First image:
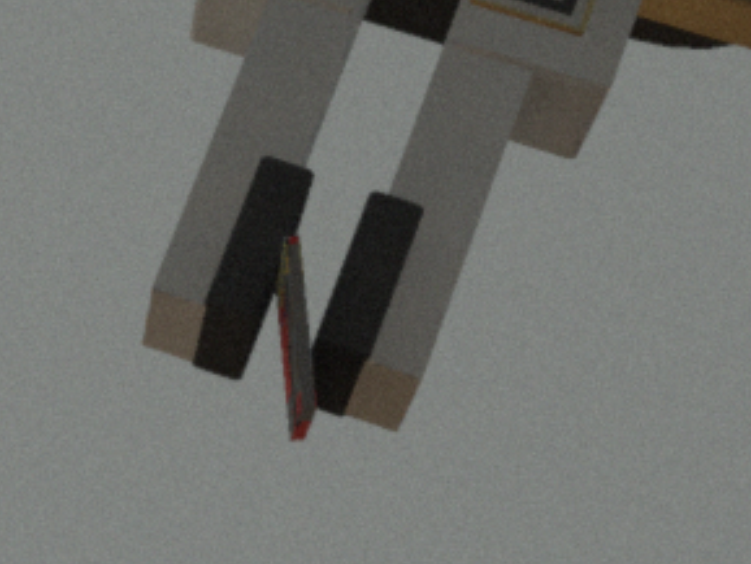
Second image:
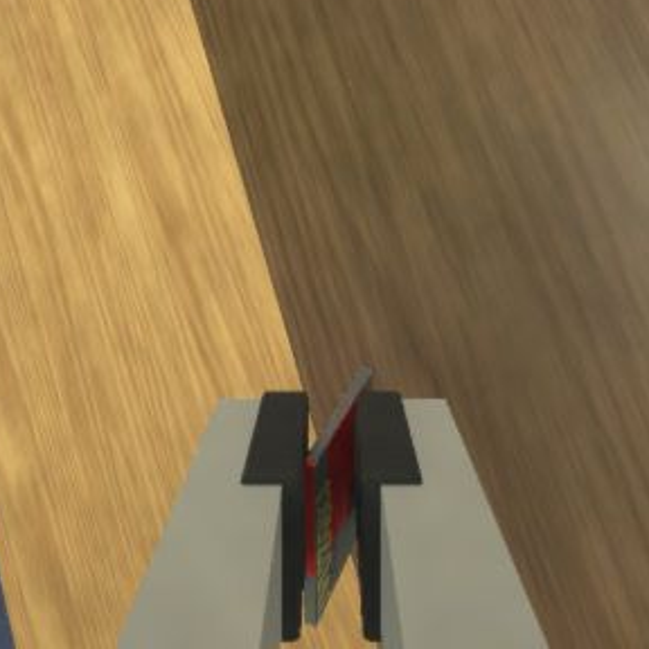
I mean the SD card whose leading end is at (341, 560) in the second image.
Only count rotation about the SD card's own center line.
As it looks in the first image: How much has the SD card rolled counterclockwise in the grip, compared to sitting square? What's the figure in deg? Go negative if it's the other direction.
+25.1
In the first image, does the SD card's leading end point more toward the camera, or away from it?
toward
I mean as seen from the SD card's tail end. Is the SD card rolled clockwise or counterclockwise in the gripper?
clockwise
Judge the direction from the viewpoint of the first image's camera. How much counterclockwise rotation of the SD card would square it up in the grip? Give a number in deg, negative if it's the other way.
-25.1
